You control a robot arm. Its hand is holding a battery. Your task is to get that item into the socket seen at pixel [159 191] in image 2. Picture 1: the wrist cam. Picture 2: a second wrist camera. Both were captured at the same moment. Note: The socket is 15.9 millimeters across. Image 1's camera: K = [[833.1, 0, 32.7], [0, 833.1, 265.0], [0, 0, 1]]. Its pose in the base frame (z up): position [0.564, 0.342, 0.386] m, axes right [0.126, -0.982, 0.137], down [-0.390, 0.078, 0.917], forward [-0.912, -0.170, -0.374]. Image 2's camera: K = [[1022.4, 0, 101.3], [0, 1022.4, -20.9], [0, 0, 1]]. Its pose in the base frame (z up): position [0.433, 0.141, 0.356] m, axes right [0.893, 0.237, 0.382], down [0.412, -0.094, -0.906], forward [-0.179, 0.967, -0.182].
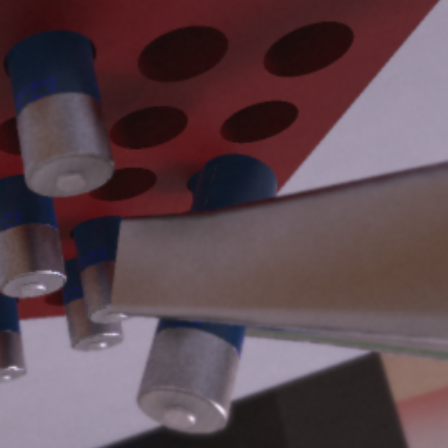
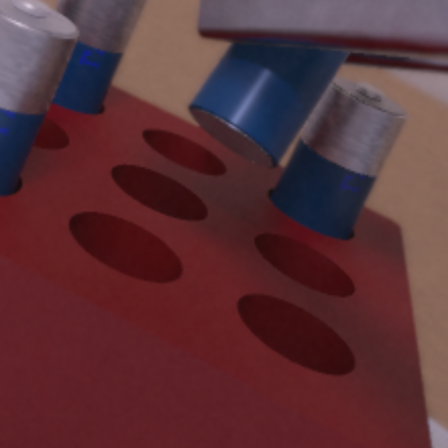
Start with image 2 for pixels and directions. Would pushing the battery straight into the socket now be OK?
No. Swing the battery's tail end 9° left and 28° closer to the camera, pivoting on its leading end. Shift the battery 6.0 mm left and 13.1 mm farther from the camera. Then guide it straight in.
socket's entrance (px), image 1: (148, 128)
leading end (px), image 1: (238, 179)
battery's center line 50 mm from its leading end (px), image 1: (180, 412)
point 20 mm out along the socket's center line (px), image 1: (168, 218)
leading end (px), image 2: (230, 138)
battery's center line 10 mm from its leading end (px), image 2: (269, 78)
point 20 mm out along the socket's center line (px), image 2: (212, 73)
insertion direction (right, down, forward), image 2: [-0.38, 0.91, 0.18]
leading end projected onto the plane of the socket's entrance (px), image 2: (183, 240)
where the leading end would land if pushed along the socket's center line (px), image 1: (220, 107)
